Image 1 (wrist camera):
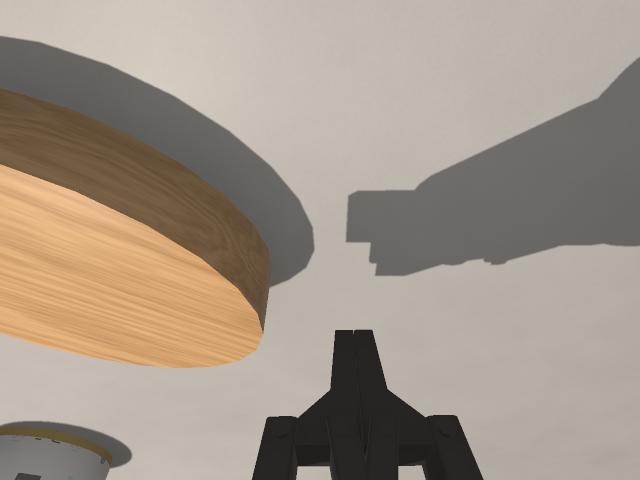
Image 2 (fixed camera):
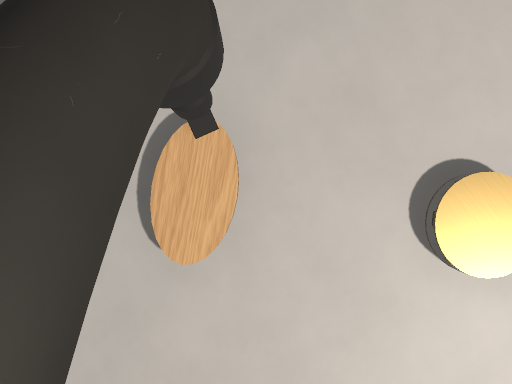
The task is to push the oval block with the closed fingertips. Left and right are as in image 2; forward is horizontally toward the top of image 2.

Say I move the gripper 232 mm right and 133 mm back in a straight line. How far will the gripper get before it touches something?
About 218 mm
